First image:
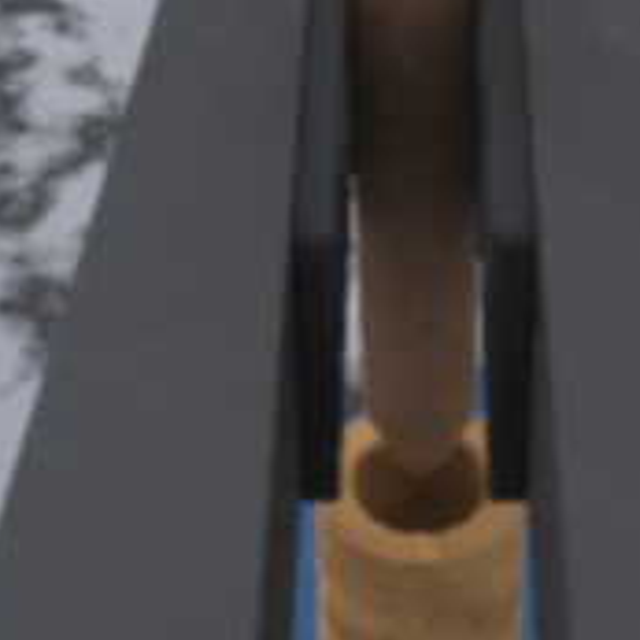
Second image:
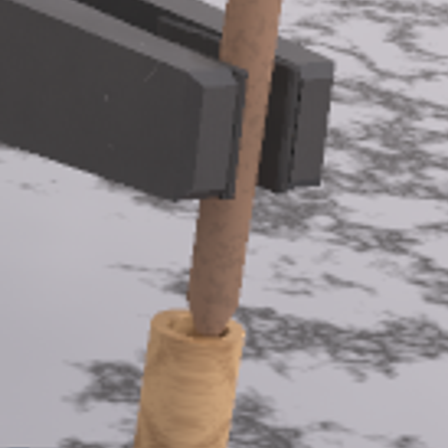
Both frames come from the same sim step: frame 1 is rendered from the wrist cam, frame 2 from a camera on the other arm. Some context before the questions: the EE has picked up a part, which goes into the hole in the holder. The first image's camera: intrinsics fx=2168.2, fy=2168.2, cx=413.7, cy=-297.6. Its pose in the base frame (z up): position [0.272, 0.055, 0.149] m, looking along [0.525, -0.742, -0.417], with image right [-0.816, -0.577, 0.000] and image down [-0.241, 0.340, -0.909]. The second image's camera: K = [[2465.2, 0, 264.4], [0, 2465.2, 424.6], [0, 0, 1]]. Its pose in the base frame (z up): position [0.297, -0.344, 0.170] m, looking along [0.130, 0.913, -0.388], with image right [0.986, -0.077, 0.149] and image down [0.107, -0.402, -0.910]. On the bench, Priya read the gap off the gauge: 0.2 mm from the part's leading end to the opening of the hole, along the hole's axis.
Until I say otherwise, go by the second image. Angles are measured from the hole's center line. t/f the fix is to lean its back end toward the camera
true
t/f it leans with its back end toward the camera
false
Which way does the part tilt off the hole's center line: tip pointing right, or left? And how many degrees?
Right, 1 degree
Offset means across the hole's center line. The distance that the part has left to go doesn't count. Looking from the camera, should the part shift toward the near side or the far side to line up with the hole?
Far side
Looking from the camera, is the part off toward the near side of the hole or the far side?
Near side
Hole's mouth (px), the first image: (420, 480)
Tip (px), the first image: (421, 450)
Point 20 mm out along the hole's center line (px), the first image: (421, 218)
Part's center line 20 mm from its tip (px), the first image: (416, 198)
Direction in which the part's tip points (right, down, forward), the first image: [0.02, 0.89, 0.45]
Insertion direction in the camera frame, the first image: [0.00, 0.91, 0.42]
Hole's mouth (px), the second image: (198, 326)
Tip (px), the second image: (208, 331)
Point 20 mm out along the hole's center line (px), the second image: (218, 189)
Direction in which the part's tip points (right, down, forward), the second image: [-0.14, 0.92, 0.35]
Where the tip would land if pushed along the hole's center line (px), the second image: (208, 332)
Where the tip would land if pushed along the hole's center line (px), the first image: (421, 453)
